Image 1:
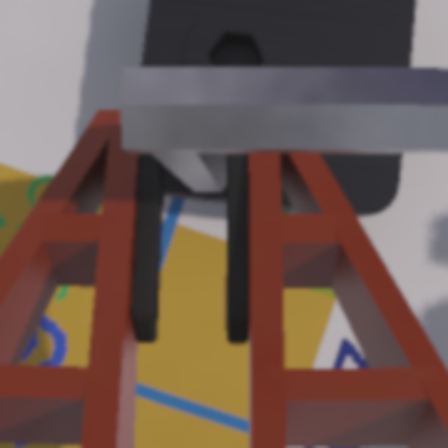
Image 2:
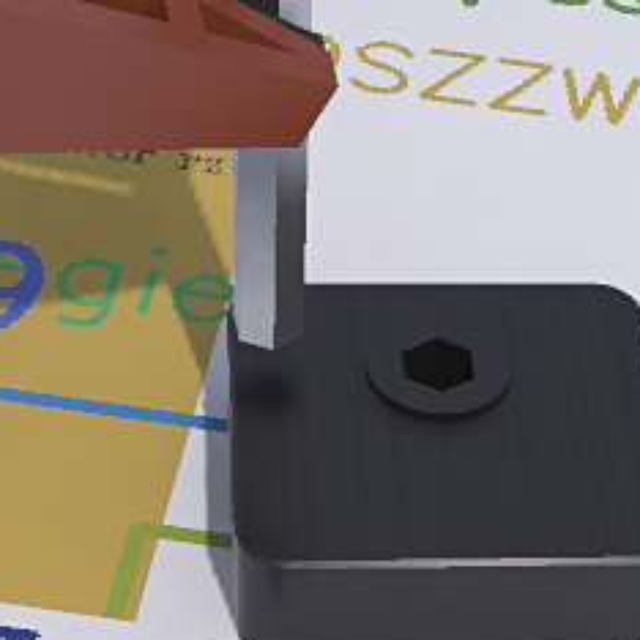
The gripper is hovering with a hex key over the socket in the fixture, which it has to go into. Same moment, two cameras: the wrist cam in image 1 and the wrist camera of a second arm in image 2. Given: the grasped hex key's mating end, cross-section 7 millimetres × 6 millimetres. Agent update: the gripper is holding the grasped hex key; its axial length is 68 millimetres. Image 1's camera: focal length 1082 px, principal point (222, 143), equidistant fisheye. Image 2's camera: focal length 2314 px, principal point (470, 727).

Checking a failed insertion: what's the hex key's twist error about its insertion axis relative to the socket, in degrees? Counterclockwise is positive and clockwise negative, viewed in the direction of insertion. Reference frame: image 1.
6°
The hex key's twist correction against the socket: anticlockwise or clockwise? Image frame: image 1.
The twist correction is clockwise.
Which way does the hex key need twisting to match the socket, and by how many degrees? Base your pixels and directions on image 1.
Clockwise, 6°
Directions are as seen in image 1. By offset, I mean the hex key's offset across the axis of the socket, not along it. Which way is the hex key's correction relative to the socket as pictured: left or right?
Right
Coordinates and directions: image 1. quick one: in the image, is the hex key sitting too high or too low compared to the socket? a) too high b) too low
b
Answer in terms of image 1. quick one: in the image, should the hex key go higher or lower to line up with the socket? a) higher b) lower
a
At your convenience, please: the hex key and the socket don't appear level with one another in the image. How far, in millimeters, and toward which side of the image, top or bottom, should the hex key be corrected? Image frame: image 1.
Toward the top, 15.8 mm
